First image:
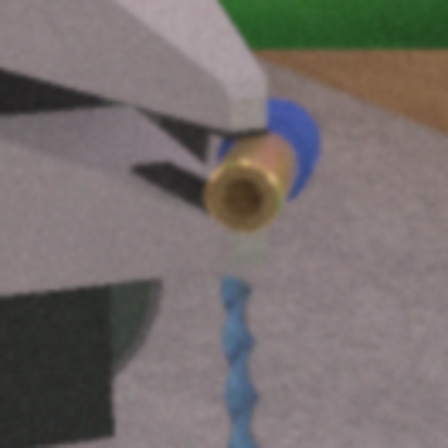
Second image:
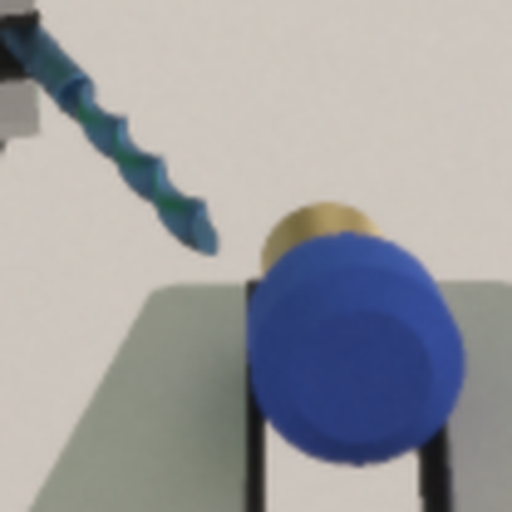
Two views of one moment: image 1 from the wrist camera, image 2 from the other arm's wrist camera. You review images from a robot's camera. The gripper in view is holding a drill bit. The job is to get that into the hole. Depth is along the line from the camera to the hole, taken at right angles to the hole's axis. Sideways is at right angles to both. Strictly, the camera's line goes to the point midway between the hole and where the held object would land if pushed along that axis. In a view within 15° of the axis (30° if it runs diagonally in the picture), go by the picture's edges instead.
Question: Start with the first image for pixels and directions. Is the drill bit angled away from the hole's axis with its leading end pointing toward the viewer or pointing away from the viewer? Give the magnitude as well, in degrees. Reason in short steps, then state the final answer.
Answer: Leading end at (236, 283)
20 mm back along its center line: (243, 411)
If it were straight, that would be at (200, 353)
The difference has a component of 37.9 px away from the viewer
At about 9.61 px/mm, that's 37.9 / 9.61 = 3.9 mm
Its back end leans asin(3.9 / 20) = 11° that way, so its leading end points toward the viewer
So: toward, 11 degrees
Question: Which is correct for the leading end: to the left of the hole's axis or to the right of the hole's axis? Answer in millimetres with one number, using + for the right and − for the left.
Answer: 3.7
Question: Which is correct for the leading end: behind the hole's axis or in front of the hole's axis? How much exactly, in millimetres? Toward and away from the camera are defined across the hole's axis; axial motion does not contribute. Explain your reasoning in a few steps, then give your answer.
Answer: The first image: leading end at (236, 283), hole at (242, 198)
The second image: leading end at (206, 236), hole at (325, 264)
Let g be the gap along the axis, d the offset away from the first image's camera, and s the offset to the right in the first image
s ≈ 3.7 mm
In the first image it looks 8.1 mm out along the axis: 0.32 g + 0.95 d - 0.03 s = 8.1
In the second image it looks -6.8 mm across the axis (right is positive): -0.98 d - 0.19 s = -6.8
Solving: g = 7.2 mm, d = 6.2 mm
So: behind, 6.2 mm
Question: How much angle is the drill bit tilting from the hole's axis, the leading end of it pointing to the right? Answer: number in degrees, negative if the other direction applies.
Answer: -18
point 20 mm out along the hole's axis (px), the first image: (209, 256)
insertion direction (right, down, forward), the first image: [0.16, -0.14, 0.98]
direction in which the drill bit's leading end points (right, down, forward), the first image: [-0.03, -0.45, 0.89]
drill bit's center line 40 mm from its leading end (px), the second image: (34, 48)
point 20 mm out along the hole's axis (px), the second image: (304, 200)
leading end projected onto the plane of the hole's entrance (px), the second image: (209, 261)
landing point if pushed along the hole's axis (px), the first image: (247, 261)
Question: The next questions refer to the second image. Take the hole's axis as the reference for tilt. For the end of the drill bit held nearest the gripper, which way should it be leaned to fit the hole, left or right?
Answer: right
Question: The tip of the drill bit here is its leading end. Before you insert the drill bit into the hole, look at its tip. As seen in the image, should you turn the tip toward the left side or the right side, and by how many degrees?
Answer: The left side, 19 degrees
